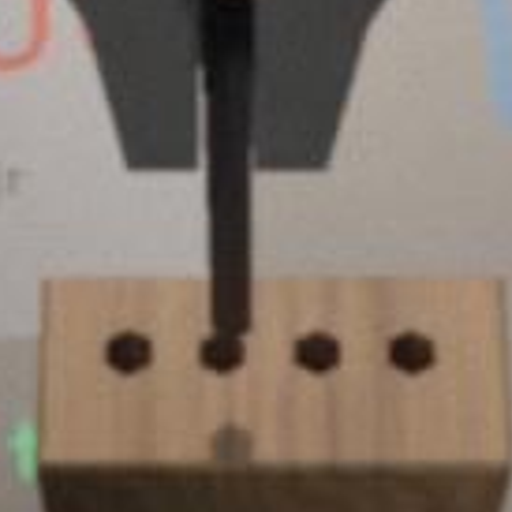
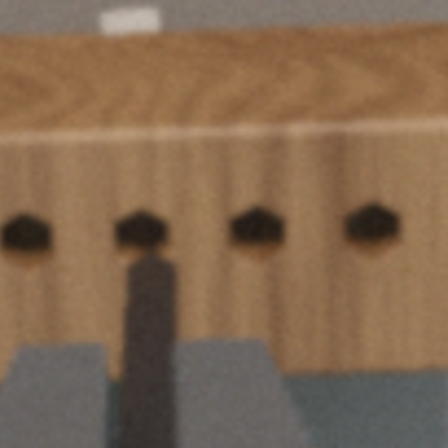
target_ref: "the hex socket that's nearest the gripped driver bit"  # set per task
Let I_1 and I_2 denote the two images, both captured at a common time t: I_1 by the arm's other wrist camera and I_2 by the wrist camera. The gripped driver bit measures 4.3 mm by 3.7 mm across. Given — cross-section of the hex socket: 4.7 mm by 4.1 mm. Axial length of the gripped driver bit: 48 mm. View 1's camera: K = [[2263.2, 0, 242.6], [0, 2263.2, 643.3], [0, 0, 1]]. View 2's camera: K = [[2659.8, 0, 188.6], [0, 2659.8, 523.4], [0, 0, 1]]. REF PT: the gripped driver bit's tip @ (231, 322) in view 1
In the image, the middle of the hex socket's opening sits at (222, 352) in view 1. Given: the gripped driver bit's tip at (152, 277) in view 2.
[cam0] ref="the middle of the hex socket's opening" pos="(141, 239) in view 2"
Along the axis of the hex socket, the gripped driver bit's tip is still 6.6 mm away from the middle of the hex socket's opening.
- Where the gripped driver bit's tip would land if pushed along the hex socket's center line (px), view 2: (152, 247)
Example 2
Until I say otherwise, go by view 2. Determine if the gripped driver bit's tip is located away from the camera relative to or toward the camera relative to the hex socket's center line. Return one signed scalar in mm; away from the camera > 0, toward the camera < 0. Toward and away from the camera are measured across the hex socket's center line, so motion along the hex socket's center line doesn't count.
0.6
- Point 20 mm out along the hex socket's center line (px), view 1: (221, 234)
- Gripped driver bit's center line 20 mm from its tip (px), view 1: (229, 196)
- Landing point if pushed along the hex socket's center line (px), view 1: (231, 358)
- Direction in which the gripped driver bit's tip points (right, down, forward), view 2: [0.00, -0.42, 0.91]
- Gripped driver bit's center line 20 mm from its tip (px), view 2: (150, 381)
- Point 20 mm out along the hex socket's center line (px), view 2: (139, 336)
